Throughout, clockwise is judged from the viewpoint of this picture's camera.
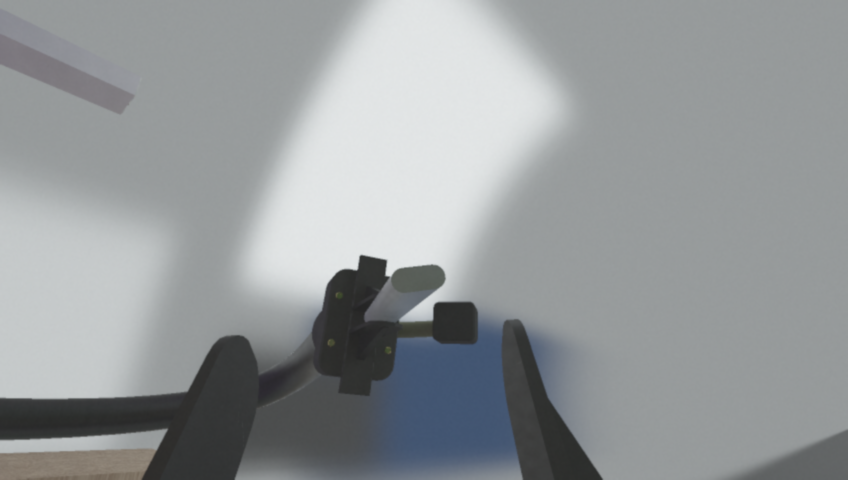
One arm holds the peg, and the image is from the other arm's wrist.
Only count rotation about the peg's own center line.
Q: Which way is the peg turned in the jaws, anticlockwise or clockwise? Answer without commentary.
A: Anticlockwise
